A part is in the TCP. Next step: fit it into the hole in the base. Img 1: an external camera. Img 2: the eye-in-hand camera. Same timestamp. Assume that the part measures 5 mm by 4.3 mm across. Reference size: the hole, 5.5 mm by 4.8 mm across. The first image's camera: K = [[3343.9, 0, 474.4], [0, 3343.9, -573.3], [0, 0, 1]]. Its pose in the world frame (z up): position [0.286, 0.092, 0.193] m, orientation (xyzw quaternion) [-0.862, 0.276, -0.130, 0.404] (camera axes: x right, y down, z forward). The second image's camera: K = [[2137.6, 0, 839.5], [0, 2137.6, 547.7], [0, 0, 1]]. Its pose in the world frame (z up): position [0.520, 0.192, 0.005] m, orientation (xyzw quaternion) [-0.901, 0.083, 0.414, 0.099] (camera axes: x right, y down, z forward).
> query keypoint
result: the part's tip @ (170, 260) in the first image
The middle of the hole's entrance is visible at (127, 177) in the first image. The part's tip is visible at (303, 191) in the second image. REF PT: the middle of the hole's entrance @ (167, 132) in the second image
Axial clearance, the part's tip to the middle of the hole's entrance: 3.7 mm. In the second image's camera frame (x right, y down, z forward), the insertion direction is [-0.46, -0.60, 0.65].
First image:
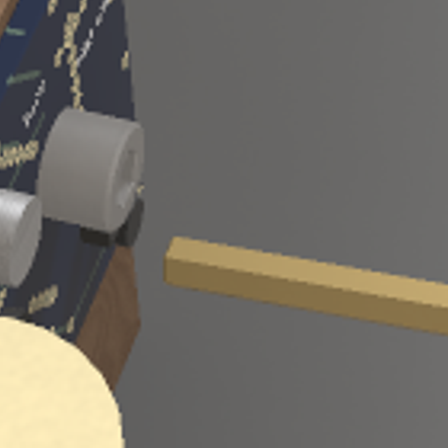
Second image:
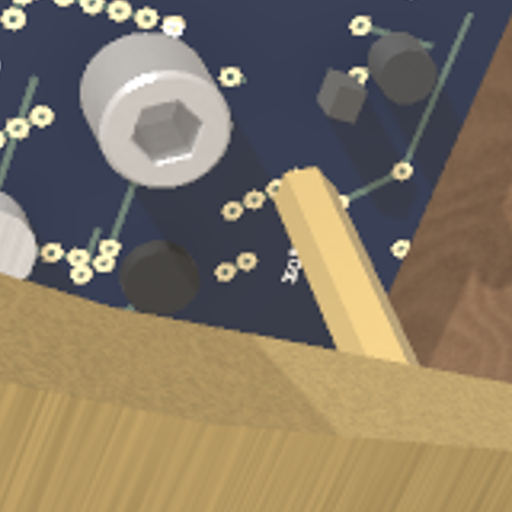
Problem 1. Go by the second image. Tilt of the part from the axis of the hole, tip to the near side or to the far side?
Far side

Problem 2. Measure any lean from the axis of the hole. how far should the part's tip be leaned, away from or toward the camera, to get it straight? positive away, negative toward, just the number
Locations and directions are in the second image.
-3°
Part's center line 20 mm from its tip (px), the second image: (361, 320)

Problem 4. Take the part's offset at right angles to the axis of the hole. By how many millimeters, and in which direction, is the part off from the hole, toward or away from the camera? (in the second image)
7.9 mm away from the camera

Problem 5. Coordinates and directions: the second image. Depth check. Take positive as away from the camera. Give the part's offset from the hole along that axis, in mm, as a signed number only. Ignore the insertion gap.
+7.9
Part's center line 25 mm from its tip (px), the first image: (423, 306)
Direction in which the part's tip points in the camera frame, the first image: [-0.96, -0.10, 0.26]
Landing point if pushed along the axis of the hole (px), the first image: (132, 252)
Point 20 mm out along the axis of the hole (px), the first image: (334, 224)
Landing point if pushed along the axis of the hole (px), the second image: (290, 169)
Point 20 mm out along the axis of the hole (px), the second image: (238, 264)

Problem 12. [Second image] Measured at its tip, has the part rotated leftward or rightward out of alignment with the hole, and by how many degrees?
Rightward, 4°

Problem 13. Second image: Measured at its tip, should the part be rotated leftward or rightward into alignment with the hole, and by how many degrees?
Leftward, 4°

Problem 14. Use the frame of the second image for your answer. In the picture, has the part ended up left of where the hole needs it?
No

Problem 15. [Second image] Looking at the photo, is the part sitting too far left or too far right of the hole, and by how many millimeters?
Too far right, 7.0 mm

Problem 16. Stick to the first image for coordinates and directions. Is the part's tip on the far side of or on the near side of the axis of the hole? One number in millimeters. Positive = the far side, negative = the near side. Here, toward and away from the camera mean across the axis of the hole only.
+8.4

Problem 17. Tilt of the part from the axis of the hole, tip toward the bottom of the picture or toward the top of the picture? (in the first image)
Down
